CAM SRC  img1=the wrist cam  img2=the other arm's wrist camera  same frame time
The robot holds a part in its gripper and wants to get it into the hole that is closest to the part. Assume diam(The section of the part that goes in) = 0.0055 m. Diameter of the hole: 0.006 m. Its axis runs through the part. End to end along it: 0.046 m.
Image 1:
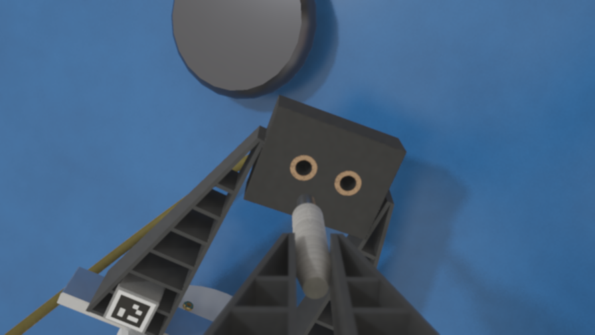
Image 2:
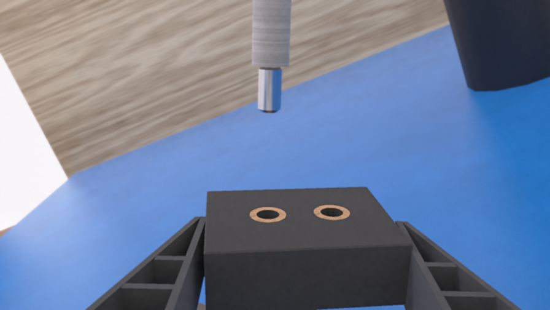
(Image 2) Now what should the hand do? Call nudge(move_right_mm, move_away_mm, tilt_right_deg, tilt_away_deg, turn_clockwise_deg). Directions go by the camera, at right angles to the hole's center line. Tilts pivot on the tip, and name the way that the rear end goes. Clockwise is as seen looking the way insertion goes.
nudge(-0.1, 0.2, -1, -1, 0)
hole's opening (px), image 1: (303, 167)
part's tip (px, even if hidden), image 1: (305, 201)
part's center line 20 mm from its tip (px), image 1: (309, 232)
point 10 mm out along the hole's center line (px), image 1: (304, 178)
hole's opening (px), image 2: (267, 214)
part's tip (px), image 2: (269, 111)
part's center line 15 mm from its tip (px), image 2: (270, 47)
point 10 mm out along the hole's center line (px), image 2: (268, 177)
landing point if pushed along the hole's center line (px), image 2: (268, 214)
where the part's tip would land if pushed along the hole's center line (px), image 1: (303, 168)
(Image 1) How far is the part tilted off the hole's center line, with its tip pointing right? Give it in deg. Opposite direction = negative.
-1
